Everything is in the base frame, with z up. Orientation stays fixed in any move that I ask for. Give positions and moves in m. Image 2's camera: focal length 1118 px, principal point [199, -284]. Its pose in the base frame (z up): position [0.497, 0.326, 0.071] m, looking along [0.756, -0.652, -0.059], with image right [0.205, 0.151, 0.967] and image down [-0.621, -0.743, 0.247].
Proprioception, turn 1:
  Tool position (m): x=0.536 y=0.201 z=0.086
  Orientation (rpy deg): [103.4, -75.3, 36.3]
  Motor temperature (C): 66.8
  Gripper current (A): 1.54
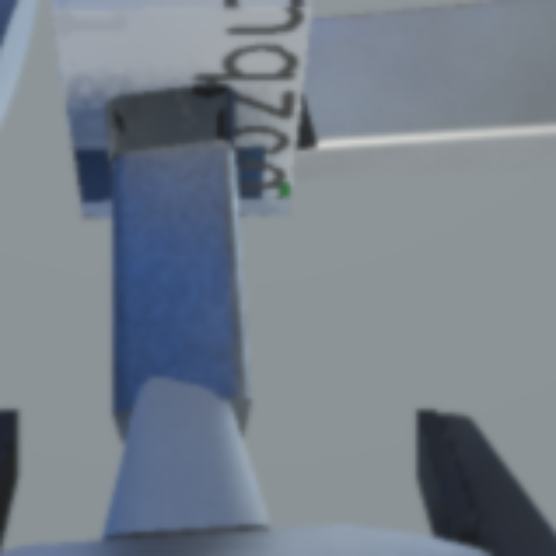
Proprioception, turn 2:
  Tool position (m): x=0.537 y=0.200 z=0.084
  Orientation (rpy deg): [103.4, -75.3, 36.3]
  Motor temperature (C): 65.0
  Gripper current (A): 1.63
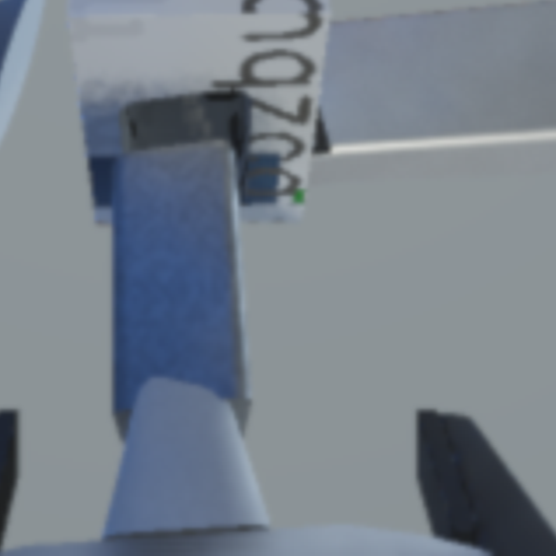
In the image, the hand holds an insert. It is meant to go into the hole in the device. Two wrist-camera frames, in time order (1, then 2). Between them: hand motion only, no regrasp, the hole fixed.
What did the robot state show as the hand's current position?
x=0.537 y=0.200 z=0.084

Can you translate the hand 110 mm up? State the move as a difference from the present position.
x=0.000 y=0.000 z=0.110

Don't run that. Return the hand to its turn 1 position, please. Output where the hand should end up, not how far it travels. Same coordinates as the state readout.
x=0.536 y=0.201 z=0.086

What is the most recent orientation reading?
[103.4, -75.3, 36.3]
